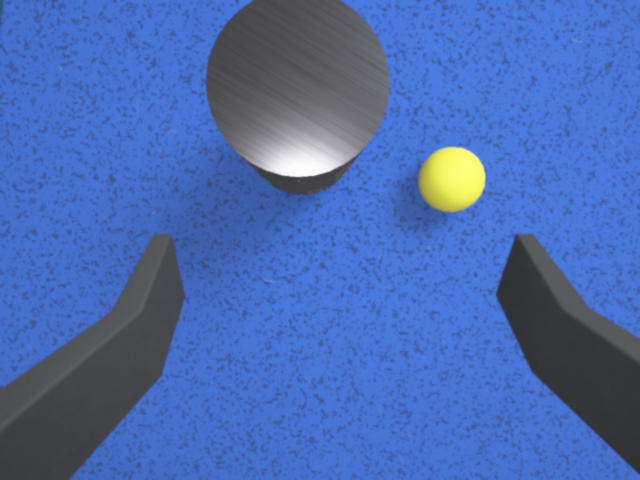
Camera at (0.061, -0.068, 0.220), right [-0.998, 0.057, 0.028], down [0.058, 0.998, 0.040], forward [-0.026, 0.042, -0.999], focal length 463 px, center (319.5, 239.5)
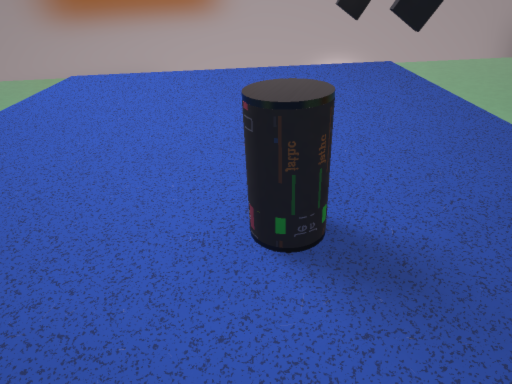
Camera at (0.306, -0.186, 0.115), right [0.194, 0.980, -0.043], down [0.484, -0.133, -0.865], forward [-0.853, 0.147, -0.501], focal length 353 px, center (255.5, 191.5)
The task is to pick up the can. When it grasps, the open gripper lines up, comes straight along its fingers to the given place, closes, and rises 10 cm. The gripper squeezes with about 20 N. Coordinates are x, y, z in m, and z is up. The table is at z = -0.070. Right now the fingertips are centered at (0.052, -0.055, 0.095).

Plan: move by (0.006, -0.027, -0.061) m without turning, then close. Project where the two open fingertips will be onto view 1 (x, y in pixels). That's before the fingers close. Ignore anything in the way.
(201, 185) and (423, 185)

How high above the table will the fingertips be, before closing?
0.104 m

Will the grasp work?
No
